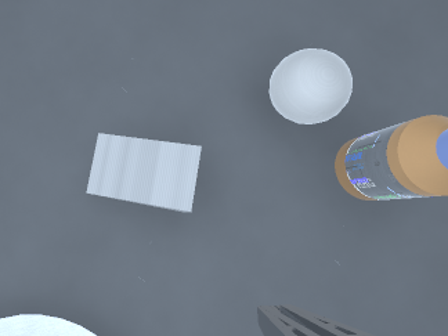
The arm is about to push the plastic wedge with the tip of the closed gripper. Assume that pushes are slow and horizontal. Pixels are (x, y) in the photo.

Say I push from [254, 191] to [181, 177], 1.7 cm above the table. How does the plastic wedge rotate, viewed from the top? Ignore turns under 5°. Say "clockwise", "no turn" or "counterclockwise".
no turn
